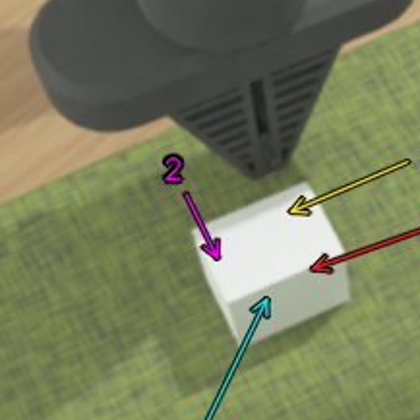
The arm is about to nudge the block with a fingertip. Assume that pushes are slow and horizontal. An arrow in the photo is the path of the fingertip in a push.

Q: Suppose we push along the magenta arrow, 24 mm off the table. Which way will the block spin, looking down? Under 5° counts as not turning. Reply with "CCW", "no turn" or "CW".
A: CCW

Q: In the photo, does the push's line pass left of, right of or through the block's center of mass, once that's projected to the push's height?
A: Left of it

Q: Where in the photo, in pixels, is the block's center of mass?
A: (273, 265)
